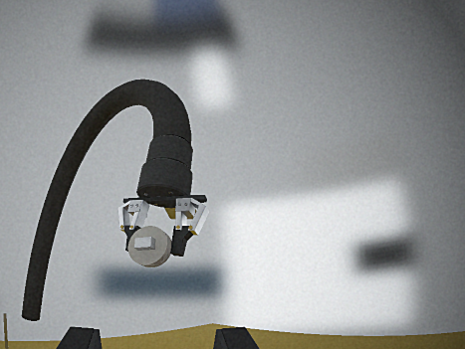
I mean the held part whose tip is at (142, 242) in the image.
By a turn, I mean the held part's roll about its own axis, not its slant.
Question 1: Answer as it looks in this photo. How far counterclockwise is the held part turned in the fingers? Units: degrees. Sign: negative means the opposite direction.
6
